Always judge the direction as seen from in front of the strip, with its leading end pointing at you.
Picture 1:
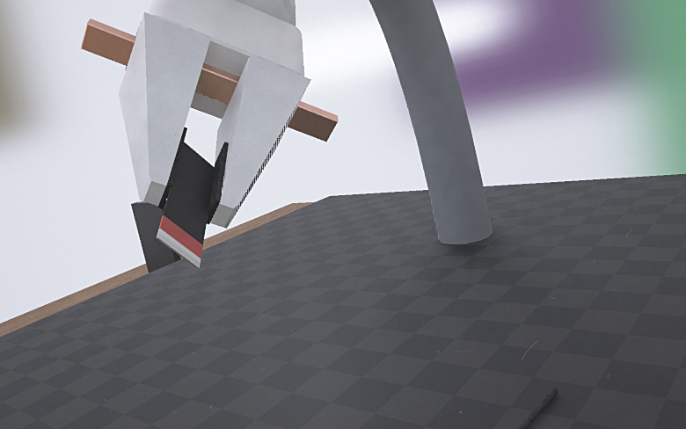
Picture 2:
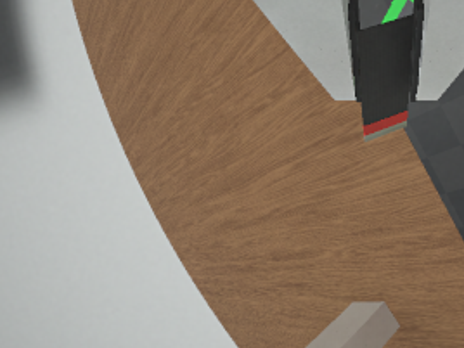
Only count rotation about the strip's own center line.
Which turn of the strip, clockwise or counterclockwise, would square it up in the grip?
counterclockwise
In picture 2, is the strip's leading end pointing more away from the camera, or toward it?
away
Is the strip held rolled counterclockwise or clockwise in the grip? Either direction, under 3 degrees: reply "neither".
clockwise
